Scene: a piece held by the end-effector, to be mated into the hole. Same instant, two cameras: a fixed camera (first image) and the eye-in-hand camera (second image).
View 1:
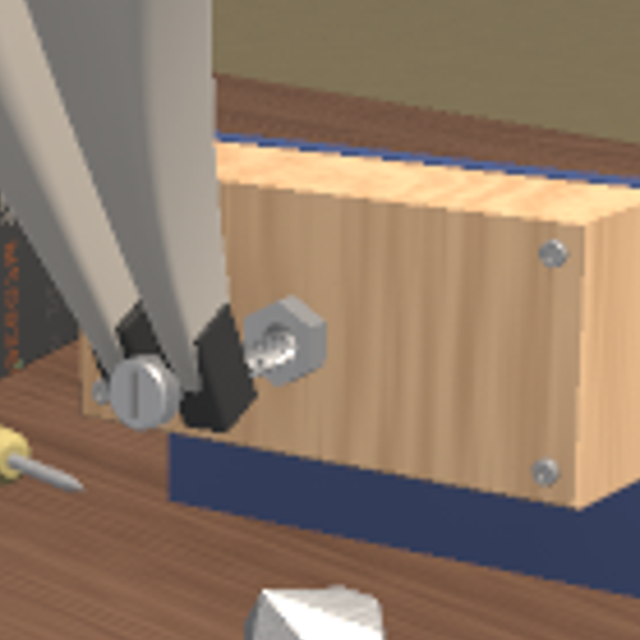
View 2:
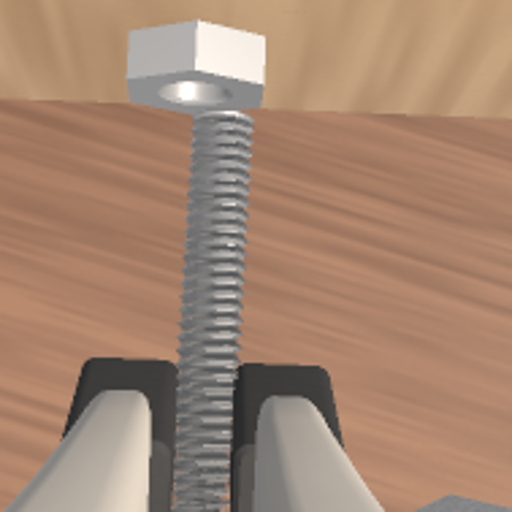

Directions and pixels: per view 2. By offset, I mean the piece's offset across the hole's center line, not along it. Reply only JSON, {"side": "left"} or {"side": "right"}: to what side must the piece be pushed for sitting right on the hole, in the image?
{"side": "left"}
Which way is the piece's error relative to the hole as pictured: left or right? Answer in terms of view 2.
Right
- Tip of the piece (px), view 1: (283, 350)
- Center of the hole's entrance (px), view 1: (277, 344)
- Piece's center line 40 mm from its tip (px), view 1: (135, 394)
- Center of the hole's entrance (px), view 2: (195, 93)
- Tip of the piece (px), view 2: (223, 118)
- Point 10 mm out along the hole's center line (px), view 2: (190, 197)
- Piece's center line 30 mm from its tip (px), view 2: (203, 447)
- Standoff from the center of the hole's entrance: 2.3 mm
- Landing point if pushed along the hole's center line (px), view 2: (224, 95)
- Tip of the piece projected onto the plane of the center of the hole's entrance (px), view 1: (291, 347)
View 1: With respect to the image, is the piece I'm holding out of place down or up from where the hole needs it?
down
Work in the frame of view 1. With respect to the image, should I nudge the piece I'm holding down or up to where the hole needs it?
up
